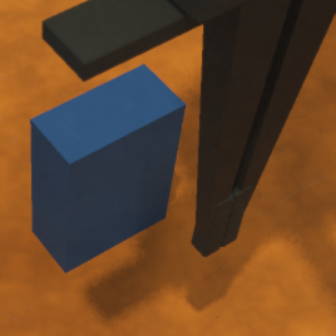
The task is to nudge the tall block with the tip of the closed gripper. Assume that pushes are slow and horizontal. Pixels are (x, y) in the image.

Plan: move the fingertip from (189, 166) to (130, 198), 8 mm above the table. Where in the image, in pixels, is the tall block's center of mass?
(103, 172)

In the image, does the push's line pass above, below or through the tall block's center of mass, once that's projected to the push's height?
Through it

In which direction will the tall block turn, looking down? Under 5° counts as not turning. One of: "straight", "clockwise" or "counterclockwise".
straight
